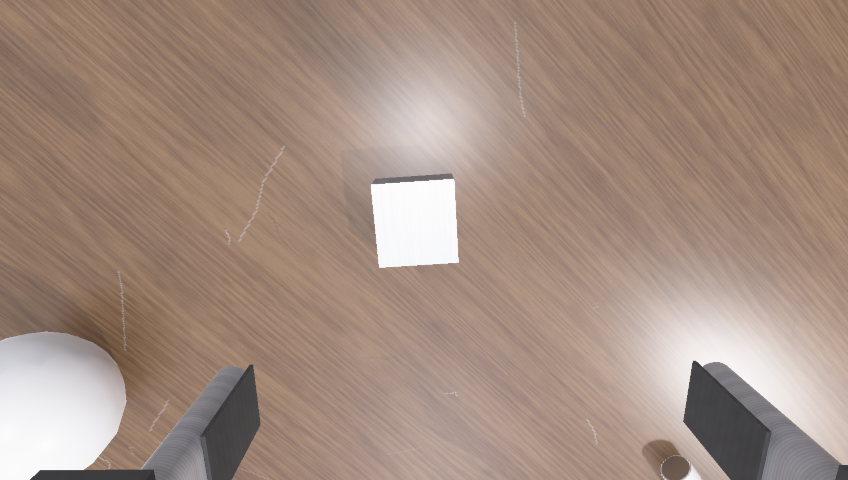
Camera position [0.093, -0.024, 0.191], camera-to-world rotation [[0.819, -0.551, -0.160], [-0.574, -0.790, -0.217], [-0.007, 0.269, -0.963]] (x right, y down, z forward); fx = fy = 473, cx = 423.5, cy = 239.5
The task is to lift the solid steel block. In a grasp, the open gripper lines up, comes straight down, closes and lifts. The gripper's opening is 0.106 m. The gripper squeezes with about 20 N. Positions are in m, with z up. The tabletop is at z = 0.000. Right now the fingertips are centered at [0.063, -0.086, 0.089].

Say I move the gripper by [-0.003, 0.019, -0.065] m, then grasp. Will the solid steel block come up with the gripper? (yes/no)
no

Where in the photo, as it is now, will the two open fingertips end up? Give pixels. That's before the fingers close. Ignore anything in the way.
[277, 259] and [562, 255]

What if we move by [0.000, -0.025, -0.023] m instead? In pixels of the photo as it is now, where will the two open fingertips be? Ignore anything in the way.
[335, 410] and [685, 407]

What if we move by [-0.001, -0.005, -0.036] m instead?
[304, 341] and [632, 338]

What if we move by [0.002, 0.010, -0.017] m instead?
[260, 328] and [646, 325]

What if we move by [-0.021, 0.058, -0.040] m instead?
[128, 220] and [470, 216]

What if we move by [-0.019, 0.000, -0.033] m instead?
[247, 363] and [579, 360]

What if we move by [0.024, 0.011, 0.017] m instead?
[284, 345] and [816, 340]

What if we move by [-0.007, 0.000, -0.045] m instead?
[288, 327] and [598, 324]

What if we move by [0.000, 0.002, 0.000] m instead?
[250, 387] and [682, 384]
